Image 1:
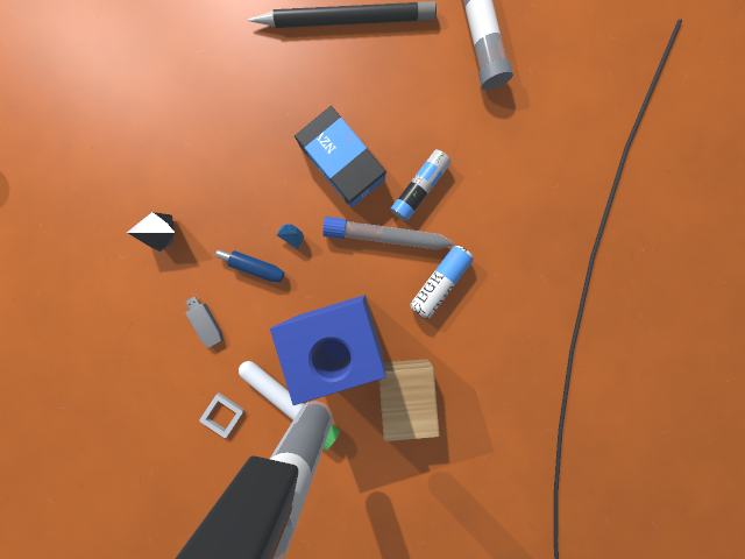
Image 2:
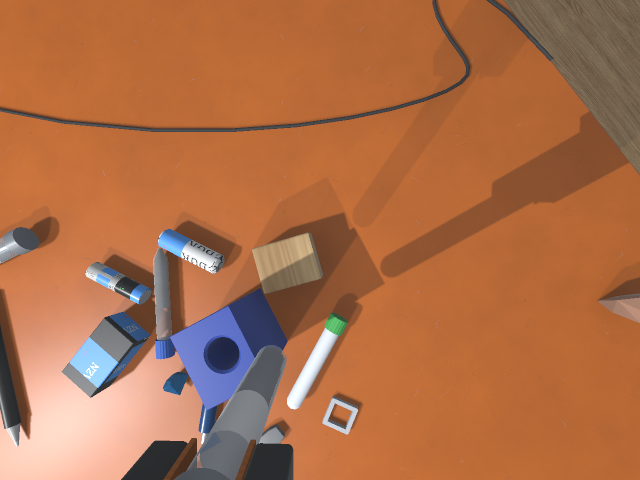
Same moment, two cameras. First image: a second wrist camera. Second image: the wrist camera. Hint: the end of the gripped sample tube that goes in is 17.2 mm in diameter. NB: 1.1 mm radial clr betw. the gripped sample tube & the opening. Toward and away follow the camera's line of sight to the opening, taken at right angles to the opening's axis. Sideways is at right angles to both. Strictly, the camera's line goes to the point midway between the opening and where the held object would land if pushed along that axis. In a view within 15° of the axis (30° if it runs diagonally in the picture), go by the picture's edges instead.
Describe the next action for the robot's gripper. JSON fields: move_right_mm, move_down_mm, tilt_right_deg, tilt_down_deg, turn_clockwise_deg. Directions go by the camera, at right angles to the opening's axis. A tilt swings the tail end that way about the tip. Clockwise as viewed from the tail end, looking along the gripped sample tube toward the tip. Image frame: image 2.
{"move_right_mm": -29.4, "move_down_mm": -1.9, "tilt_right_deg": -2, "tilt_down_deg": -2, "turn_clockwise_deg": 0}
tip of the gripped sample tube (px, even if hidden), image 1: (315, 417)
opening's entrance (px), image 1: (331, 359)
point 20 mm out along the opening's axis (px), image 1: (326, 369)
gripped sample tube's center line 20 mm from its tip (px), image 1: (307, 435)
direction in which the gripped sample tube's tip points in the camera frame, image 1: [0.03, -0.02, 1.00]
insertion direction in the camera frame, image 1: [0.00, 0.00, 1.00]
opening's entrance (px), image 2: (222, 354)
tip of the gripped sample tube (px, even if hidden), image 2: (271, 359)
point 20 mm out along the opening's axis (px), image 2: (207, 368)
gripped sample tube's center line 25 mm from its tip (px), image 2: (262, 379)
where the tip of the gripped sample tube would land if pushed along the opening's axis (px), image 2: (272, 358)
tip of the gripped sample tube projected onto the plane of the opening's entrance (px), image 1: (315, 417)
